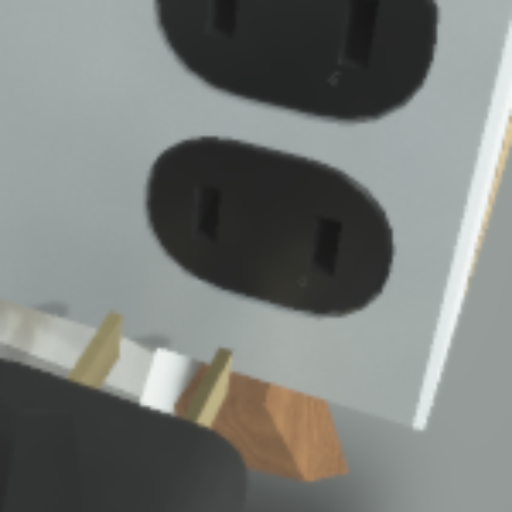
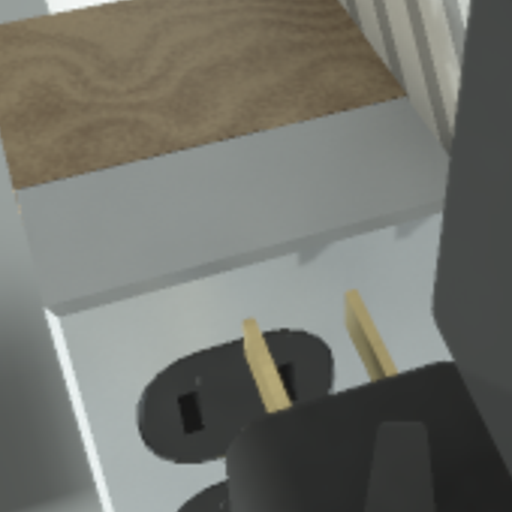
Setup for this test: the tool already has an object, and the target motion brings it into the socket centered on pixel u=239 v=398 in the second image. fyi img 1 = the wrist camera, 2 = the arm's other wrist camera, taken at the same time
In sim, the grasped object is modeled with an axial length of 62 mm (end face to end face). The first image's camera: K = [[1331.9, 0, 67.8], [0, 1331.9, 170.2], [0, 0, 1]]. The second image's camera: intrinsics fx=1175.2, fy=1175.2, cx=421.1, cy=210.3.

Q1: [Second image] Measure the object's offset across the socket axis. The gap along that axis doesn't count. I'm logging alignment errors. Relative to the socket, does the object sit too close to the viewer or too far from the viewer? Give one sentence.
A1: It sits too close to the viewer.

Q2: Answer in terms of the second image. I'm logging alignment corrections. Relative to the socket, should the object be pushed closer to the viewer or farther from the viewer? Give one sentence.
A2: It should be pushed farther from the viewer.

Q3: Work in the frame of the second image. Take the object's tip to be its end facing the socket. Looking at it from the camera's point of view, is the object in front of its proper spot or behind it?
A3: front

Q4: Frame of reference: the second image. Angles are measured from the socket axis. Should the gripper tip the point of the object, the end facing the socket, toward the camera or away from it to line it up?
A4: Away from it

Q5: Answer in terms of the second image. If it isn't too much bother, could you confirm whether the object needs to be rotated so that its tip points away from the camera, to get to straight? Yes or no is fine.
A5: Yes

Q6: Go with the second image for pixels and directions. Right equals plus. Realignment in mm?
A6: -10.7 mm

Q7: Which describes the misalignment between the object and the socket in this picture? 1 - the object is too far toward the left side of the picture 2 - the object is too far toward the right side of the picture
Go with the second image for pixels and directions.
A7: 2
